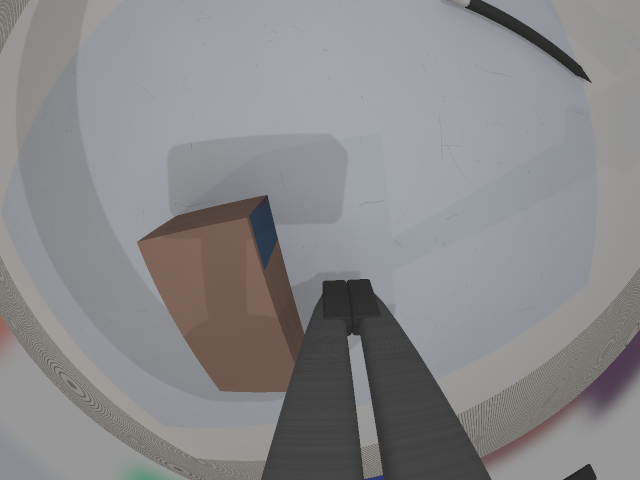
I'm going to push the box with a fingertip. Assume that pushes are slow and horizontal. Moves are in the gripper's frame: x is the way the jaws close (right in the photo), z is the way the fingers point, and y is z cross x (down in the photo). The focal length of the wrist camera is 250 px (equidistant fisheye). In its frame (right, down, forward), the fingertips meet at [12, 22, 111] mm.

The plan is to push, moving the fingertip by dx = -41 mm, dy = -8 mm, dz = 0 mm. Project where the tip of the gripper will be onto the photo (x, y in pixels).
[254, 274]

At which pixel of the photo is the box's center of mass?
[236, 308]

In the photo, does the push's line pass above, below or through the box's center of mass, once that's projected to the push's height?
Above it

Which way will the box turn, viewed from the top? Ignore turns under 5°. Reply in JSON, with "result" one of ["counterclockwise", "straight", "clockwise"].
{"result": "counterclockwise"}

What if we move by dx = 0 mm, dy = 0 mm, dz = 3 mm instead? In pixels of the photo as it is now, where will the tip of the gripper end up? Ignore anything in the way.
[345, 284]
